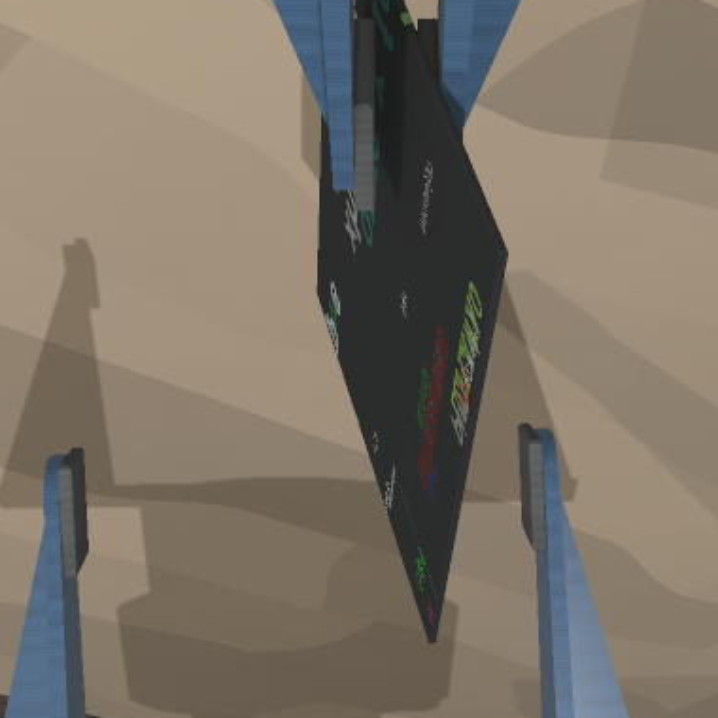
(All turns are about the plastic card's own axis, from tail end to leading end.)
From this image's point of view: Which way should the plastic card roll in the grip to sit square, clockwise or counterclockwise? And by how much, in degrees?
clockwise, 17°
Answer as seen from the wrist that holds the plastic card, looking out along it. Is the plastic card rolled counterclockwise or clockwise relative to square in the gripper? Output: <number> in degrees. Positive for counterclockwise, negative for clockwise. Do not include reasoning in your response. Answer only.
17
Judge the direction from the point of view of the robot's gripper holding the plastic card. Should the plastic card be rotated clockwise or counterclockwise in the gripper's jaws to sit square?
clockwise
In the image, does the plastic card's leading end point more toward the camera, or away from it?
away
